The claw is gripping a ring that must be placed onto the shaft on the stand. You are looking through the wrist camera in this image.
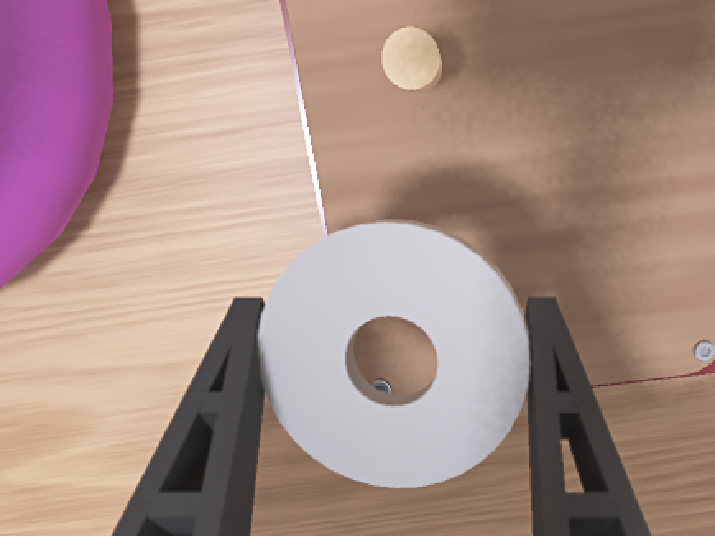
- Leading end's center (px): [397, 352]
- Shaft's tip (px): [410, 58]
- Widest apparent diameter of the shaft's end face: 62 px
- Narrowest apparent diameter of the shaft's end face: 57 px
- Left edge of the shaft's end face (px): [381, 58]
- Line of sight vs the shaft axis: 5°
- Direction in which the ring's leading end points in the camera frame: [0.11, -0.27, 0.96]

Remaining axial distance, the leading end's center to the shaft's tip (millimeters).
Unclear from nearly end-on: probably 30 to 43 mm. A look from the side would settle it.

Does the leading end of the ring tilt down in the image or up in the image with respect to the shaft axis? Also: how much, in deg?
3° down

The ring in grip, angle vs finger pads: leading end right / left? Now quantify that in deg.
6° right

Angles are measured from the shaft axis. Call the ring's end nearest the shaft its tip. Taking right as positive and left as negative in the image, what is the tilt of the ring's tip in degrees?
6°

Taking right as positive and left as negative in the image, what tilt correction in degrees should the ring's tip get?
-6°

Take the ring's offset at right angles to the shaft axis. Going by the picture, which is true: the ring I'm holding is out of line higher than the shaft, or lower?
lower
